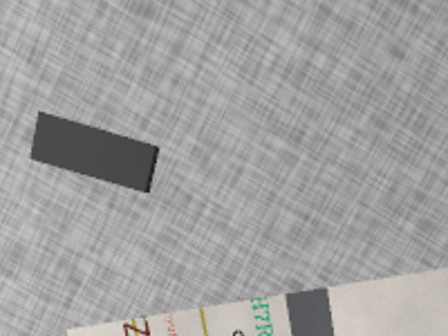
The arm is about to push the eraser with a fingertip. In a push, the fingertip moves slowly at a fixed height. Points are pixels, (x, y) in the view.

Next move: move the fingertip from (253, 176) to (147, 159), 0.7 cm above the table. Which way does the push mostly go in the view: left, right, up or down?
left

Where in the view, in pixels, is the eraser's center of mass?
(95, 152)

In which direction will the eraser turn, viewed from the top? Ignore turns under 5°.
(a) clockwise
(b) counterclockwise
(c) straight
c
